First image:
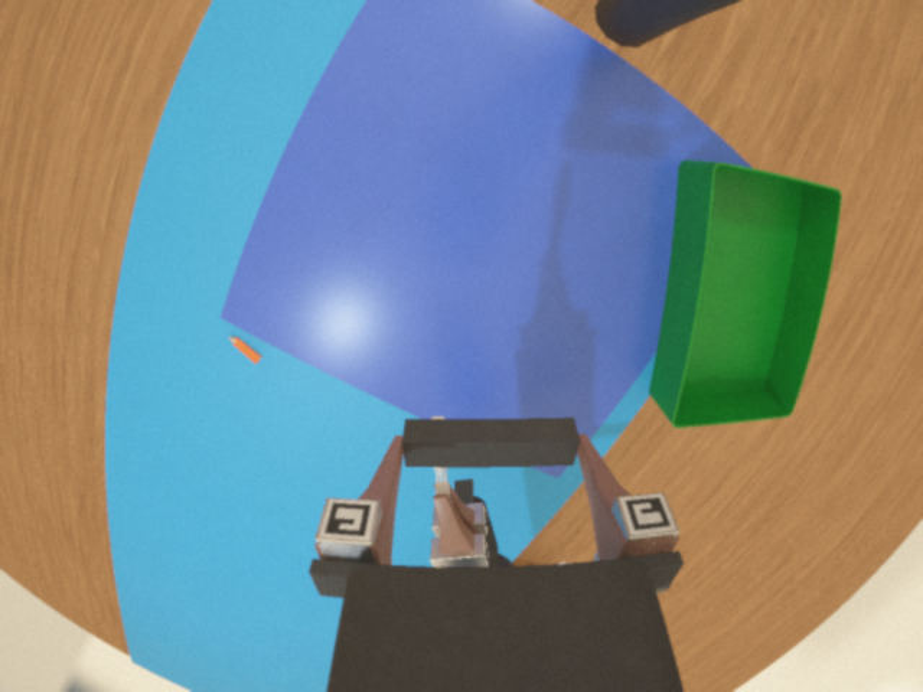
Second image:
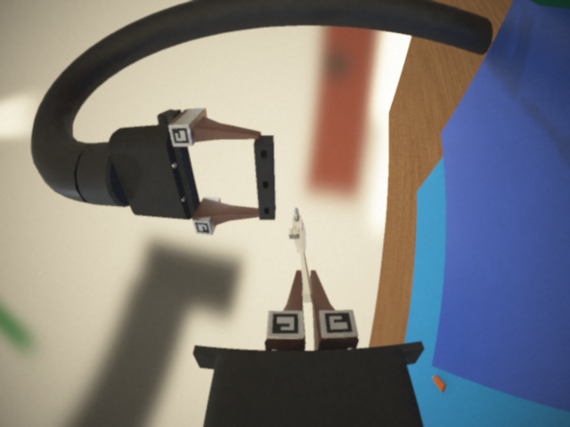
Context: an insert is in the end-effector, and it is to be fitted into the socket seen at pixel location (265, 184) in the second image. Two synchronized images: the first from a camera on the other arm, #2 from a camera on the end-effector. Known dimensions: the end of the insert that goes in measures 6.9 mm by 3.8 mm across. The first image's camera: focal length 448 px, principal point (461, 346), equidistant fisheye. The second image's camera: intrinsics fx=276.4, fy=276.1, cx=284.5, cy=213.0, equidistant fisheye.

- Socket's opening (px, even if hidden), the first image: (492, 455)
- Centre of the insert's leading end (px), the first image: (437, 419)
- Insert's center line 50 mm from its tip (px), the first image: (441, 478)
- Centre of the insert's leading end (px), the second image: (295, 210)
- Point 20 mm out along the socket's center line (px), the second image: (263, 201)
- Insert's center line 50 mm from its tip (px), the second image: (302, 257)
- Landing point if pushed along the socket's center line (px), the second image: (295, 209)
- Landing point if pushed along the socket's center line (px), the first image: (437, 417)
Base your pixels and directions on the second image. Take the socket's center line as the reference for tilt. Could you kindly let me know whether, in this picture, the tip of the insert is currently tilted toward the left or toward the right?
The tip is tilted toward the left.
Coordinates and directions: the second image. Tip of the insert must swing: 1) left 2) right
2
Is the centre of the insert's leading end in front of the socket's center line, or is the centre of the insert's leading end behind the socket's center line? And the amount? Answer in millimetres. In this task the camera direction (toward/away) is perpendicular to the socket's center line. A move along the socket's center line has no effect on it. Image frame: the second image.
Behind, 23.4 mm
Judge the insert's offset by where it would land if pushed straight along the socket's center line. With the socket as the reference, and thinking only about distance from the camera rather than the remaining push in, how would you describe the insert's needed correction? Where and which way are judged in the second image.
Closer to the camera
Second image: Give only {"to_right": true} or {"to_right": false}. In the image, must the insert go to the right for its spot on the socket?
{"to_right": false}
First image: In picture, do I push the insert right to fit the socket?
Yes
